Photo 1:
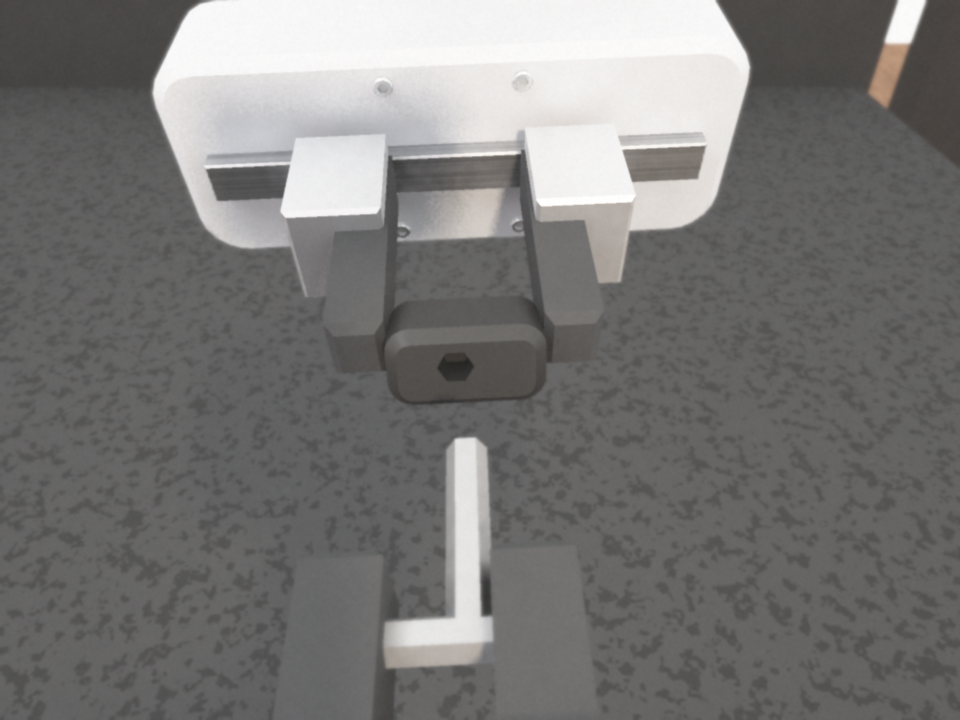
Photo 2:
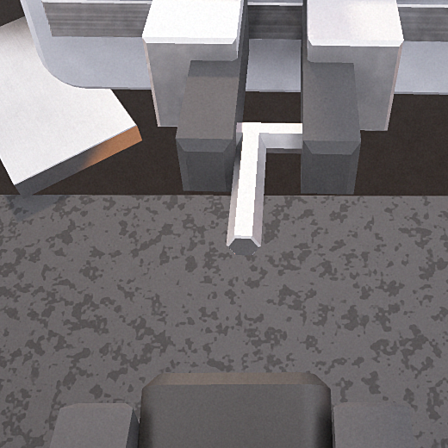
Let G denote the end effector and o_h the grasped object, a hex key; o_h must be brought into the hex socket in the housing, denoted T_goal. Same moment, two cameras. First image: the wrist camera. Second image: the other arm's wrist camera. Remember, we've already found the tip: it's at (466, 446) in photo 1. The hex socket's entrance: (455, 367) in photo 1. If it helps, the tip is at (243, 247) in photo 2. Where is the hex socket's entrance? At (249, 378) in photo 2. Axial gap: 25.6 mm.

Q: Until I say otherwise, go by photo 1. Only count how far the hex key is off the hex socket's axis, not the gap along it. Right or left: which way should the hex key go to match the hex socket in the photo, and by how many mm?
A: Left, 1.7 mm
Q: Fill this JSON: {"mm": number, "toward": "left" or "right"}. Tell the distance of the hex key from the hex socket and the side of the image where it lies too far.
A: {"mm": 1.7, "toward": "right"}
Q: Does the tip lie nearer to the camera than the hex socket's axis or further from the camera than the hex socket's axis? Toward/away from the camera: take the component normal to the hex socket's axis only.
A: further
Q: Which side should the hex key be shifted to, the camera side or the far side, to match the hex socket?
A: The camera side, 0.9 mm.
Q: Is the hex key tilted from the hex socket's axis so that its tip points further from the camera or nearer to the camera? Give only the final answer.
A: nearer
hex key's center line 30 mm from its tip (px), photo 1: (469, 621)
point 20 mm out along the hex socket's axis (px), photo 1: (456, 424)
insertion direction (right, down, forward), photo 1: [-0.04, -0.49, 0.87]
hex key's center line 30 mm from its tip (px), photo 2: (251, 144)
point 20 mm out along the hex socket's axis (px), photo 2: (251, 272)
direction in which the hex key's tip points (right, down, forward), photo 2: [-0.03, 0.77, -0.64]
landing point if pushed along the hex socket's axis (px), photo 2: (240, 379)
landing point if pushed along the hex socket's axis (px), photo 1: (464, 370)
